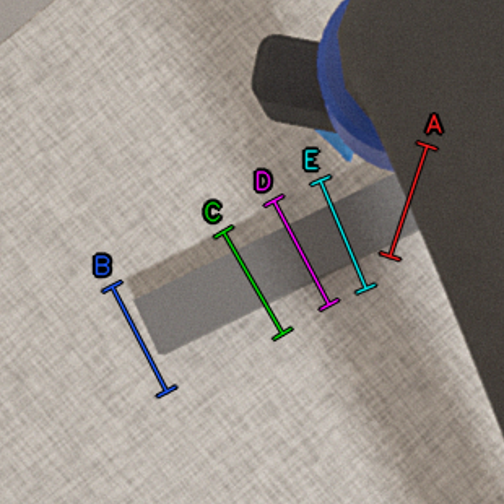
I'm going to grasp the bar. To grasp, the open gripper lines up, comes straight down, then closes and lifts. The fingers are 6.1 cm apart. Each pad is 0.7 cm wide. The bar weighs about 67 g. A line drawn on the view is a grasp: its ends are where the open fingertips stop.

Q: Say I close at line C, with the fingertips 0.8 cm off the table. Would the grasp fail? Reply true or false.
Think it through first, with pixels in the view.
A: Open fingertips: [223, 232] and [282, 333]
Way in: clear.
The fingers overlap it by 0.8 cm from their tips.
Width at the pads: 3.0 cm
Once gripped, the pads press on it head-on.
Weight: about 67 g
Center of mass: [287, 260], 2.1 cm horizontally from the middle of where it's gripped
The pads can hold that.
Answer: false
